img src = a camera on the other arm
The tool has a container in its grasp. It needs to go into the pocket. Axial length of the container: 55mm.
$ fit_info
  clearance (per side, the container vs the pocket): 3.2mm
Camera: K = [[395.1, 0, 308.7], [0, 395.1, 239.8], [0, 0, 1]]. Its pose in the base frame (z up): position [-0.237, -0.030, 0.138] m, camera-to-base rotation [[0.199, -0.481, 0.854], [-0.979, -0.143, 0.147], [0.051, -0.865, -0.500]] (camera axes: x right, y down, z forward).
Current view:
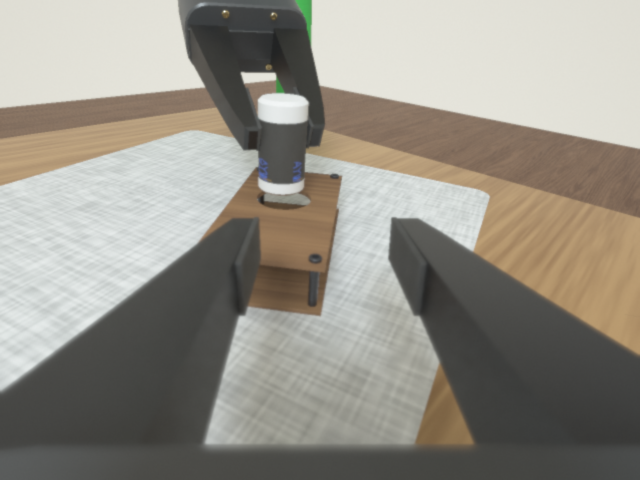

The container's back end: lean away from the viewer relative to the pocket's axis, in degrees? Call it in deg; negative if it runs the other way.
0

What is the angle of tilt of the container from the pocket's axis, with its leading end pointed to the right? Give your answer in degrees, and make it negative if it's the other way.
0

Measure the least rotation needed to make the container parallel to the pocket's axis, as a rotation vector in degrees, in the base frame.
[0, 0, 0]

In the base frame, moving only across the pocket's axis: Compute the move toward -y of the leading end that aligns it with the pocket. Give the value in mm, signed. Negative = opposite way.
1.7

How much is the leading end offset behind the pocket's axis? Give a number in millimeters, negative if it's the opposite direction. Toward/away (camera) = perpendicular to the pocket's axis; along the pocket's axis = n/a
-0.8

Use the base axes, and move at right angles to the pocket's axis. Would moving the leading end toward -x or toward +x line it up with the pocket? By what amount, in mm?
+x, 1.2 mm

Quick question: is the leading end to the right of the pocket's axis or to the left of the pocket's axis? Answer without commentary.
left

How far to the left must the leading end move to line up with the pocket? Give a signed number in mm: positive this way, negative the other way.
-1.9

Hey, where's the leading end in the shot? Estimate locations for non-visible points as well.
(281, 188)

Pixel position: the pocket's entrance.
(284, 198)

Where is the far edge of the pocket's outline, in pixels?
(284, 187)

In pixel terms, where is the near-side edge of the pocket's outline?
(283, 209)

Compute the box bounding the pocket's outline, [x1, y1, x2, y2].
[256, 187, 311, 209]

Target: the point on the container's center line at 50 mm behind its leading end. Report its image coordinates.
(283, 107)

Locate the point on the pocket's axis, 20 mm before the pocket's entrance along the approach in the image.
(284, 168)

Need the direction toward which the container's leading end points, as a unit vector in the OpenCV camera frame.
[-0.06, 0.86, 0.50]

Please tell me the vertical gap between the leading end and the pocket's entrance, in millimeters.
7.2 mm

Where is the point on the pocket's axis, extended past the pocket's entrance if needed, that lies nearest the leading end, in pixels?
(284, 187)

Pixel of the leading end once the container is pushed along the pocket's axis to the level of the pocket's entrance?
(281, 198)

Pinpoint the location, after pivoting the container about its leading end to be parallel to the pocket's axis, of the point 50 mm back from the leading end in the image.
(282, 107)
